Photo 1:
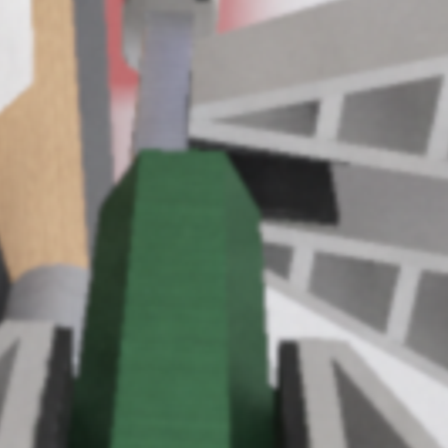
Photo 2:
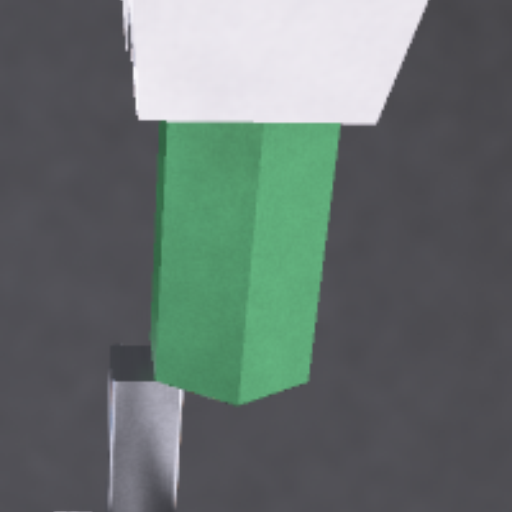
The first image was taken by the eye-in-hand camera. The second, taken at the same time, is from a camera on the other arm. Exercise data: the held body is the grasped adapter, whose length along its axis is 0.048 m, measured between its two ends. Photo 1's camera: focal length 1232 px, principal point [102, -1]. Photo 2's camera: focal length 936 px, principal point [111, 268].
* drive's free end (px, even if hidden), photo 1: [153, 258]
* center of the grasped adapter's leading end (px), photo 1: [179, 208]
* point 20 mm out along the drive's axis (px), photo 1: [143, 408]
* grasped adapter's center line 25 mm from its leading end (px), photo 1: [172, 401]
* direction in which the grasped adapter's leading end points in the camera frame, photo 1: [0.08, -0.41, 0.91]
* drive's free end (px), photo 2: [146, 362]
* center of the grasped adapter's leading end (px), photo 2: [225, 361]
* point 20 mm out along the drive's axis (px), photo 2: [154, 146]
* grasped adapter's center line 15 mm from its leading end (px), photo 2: [239, 199]
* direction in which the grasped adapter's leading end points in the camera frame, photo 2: [-0.02, 0.91, 0.42]
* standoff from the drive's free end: 1.5 mm
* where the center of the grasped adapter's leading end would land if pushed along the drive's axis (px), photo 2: [224, 376]
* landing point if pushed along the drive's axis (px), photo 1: [179, 199]
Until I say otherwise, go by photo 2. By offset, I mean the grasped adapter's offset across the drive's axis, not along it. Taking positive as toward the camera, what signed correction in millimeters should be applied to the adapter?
-1.4 mm
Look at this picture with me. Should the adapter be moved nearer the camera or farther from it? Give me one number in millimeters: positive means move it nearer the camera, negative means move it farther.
-1.4 mm
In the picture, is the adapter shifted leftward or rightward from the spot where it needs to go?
It's shifted rightward.
